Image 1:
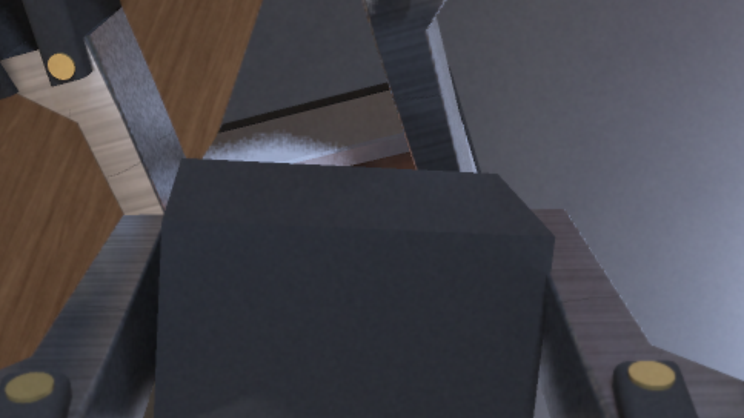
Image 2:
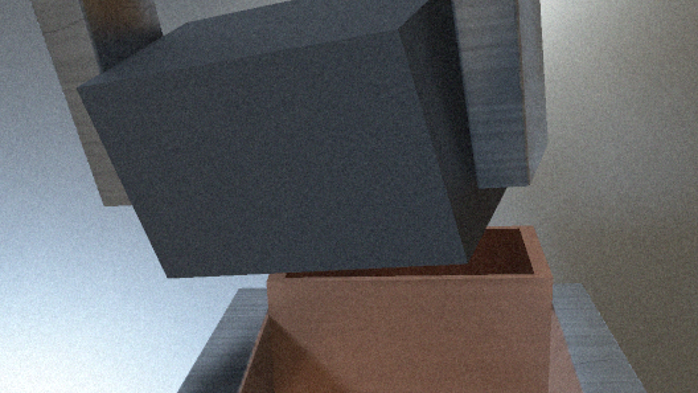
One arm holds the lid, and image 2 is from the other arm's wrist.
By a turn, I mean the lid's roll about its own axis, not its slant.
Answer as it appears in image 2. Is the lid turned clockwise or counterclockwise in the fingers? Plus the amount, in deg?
clockwise, 5°
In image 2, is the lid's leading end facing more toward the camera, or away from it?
away
